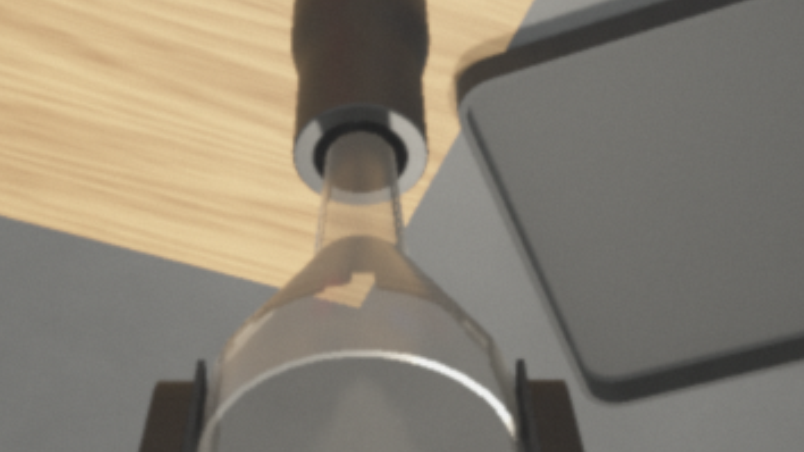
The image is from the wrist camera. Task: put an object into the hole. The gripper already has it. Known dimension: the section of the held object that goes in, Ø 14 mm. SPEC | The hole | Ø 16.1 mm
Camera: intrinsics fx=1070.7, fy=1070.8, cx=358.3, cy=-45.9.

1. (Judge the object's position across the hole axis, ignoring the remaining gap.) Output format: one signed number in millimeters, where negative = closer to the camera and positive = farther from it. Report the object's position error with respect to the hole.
-2

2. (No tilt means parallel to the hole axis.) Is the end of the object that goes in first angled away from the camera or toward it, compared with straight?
away

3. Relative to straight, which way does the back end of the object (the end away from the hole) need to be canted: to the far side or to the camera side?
Far side
